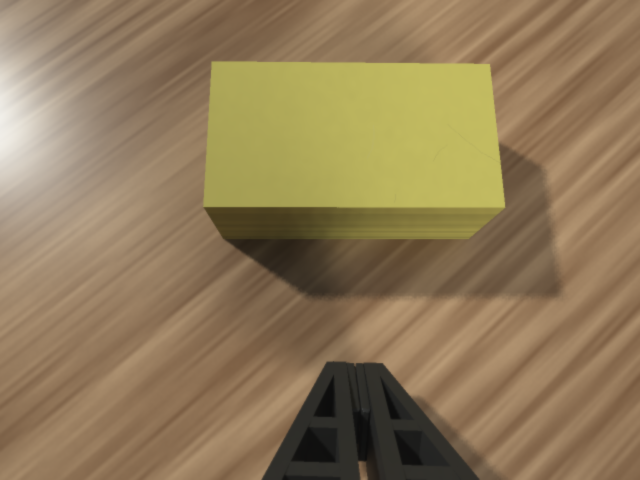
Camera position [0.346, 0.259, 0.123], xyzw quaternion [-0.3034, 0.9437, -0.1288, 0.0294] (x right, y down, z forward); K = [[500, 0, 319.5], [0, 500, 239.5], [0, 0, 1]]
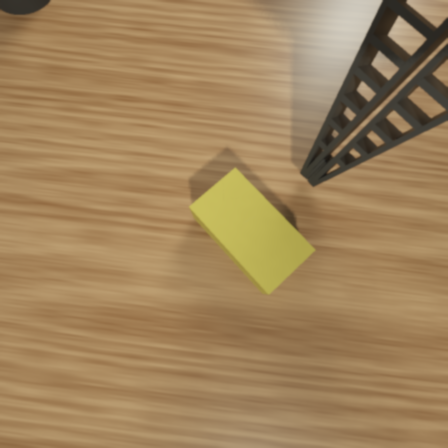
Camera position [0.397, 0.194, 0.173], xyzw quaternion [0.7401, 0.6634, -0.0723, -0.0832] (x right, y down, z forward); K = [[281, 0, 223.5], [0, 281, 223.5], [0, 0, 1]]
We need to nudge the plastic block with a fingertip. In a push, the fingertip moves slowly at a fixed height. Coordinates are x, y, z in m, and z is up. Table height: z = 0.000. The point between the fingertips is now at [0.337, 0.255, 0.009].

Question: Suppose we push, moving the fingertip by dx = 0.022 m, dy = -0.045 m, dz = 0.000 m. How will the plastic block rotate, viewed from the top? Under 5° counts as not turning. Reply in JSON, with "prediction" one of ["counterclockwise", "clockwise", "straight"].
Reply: {"prediction": "counterclockwise"}
